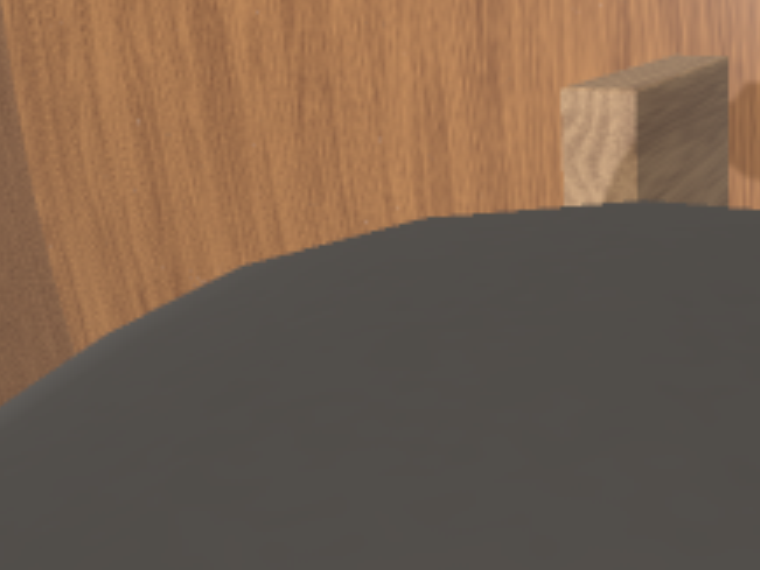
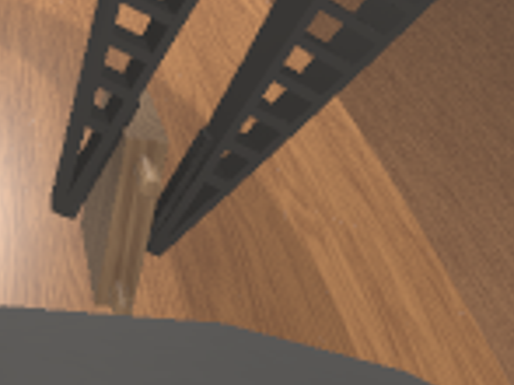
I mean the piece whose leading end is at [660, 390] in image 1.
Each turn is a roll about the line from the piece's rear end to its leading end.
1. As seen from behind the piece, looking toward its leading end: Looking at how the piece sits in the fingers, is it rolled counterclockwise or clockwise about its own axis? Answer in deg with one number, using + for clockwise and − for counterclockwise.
19.4
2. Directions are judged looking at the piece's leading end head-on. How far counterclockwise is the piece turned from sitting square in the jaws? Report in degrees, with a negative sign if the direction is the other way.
19.4
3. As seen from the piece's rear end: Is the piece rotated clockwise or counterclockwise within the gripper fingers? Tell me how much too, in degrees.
clockwise, 19.4 degrees
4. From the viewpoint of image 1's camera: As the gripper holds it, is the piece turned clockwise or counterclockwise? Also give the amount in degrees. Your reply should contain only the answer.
clockwise, 19.4 degrees
